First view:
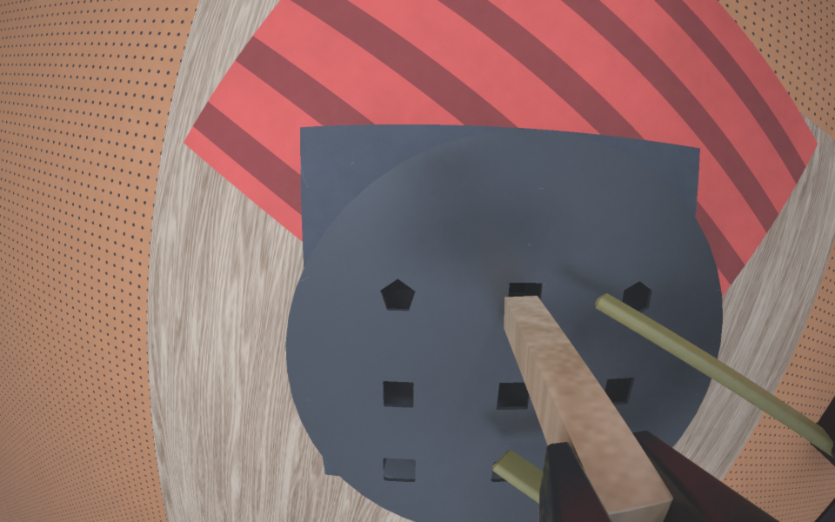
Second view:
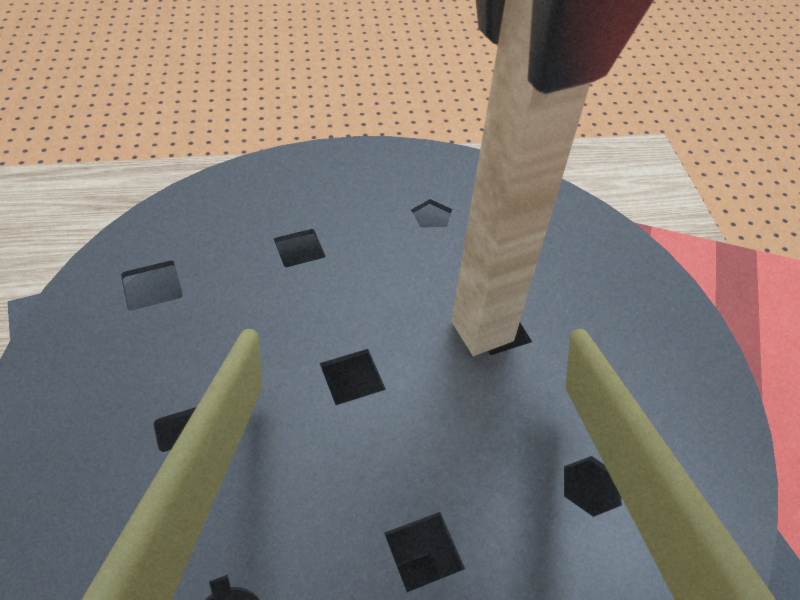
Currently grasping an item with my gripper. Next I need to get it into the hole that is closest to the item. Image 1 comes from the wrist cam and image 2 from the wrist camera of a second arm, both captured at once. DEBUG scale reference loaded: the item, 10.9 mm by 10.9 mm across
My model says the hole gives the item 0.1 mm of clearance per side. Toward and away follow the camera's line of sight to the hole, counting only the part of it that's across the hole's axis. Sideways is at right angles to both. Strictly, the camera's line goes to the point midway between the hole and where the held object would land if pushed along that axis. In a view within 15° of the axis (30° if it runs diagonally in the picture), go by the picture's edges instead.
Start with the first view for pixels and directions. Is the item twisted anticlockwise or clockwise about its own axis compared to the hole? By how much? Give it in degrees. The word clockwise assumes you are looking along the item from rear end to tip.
anticlockwise, 3°
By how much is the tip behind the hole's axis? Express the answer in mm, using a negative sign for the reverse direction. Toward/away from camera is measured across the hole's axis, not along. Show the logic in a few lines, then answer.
The first view: tip at (520, 312), hole at (524, 299)
The second view: tip at (482, 331), hole at (500, 330)
Let g be the gap along the axis, d the offset away from the first view's camera, and s the offset to the right in the first view
s ≈ -3.3 mm
In the first view it looks 2.8 mm out along the axis: 0.38 g + 0.92 d + 0.03 s = 2.8
In the second view it looks -1.4 mm out along the axis: 0.61 g - 0.75 d - 0.25 s = -1.4
Solving: g = 0.2 mm, d = 3.1 mm
So: 3.1
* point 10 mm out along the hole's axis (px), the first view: (531, 309)
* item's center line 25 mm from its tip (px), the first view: (537, 343)
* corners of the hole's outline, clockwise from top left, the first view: (509, 282), (542, 283), (539, 315), (506, 314)
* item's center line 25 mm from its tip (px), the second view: (498, 260)
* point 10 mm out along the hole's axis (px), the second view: (507, 304)
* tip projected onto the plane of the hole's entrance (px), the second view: (482, 332)
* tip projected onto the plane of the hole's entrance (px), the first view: (520, 311)
